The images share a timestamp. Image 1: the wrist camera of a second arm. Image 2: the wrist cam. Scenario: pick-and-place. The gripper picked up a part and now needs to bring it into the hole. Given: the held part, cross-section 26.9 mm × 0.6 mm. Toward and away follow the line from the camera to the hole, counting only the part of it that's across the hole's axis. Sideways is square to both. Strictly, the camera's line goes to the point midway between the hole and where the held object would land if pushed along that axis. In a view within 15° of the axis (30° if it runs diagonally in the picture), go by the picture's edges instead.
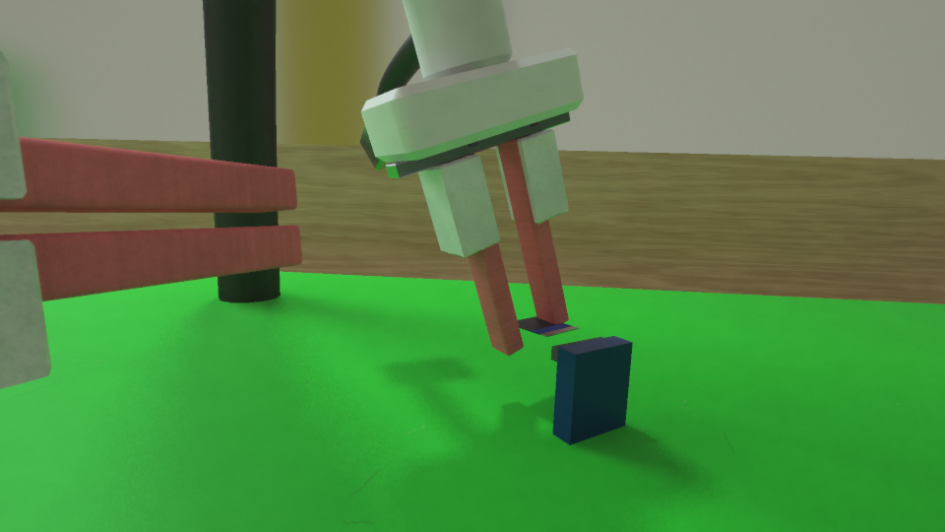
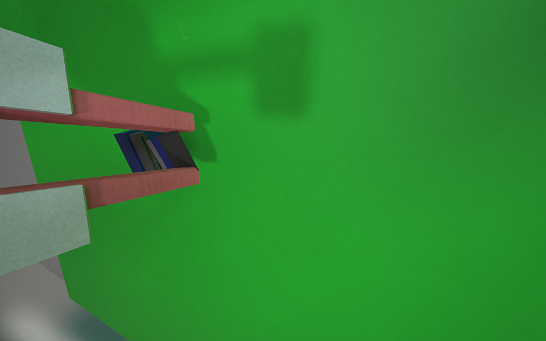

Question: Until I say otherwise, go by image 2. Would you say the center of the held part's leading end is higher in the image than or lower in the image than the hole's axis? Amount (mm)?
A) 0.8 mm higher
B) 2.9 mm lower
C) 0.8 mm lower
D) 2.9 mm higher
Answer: B
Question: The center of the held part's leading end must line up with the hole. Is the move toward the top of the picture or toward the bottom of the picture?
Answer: up
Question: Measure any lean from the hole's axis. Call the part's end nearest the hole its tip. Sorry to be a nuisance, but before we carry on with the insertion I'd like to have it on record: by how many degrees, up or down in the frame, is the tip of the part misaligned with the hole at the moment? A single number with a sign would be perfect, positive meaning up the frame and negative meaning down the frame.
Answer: -9°
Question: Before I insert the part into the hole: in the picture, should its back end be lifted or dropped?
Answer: Dropped
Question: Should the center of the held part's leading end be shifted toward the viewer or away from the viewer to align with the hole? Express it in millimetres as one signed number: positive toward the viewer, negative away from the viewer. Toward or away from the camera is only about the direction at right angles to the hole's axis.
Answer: -3.7
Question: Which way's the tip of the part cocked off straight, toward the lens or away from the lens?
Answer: Away
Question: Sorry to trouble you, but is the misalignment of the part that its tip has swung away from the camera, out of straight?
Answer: Yes
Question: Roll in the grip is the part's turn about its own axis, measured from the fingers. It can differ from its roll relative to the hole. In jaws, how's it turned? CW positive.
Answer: -21°
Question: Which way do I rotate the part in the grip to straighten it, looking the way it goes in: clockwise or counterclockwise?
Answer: clockwise
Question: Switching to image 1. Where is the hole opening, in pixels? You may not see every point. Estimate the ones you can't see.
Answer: x=576, y=347
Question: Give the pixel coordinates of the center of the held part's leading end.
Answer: x=563, y=332
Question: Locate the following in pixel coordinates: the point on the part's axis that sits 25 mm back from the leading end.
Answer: x=526, y=320
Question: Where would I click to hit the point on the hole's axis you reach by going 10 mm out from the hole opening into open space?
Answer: x=562, y=341
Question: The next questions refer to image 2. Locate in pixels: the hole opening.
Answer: x=150, y=156
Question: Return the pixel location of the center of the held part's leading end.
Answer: x=157, y=159
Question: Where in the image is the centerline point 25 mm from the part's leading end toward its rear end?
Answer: x=184, y=151
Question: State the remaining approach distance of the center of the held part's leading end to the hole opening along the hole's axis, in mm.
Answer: 10.9 mm
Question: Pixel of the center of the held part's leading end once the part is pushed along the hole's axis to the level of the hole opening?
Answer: x=146, y=160
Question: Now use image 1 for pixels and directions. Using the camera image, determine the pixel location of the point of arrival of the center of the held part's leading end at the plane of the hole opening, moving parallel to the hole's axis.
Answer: x=579, y=338
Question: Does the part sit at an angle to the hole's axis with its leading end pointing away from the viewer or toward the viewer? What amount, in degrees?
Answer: away, 9 deg
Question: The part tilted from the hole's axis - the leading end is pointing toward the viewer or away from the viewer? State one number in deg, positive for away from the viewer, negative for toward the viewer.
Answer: 9
